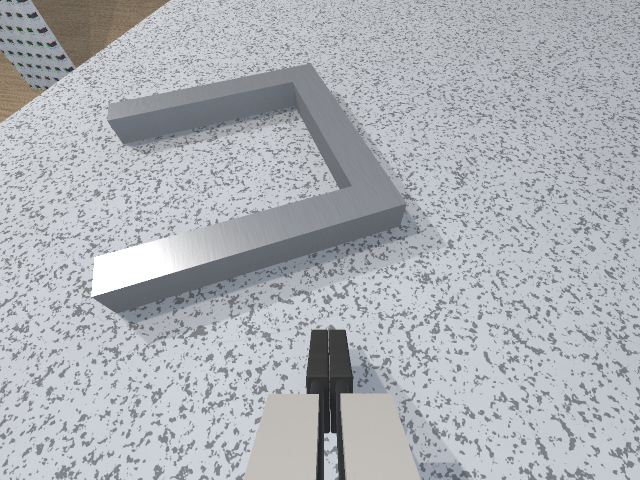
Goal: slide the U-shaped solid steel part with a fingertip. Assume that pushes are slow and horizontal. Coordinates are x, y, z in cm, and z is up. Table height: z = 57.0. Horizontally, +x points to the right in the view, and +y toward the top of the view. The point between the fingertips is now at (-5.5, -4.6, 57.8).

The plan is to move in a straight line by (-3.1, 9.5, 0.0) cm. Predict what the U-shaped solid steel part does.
It slides along with almost no turn.
